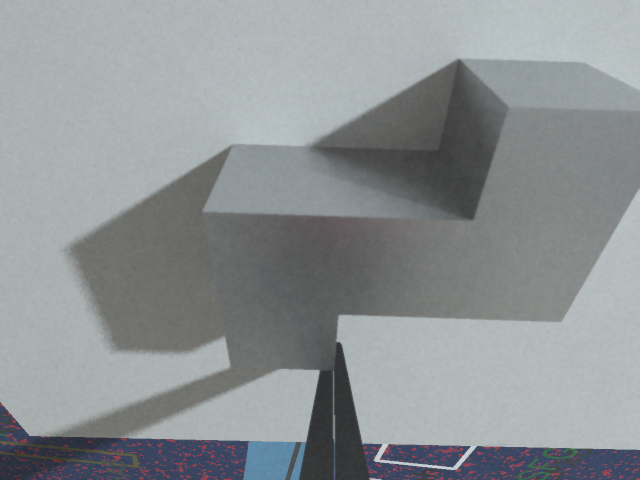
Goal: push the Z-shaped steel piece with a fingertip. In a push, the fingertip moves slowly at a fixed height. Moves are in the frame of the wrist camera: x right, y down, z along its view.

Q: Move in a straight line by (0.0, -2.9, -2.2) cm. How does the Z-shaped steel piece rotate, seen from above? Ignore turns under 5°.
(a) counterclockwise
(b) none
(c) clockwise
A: c

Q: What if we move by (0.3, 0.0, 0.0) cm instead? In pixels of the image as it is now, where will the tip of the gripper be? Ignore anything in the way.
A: (342, 346)
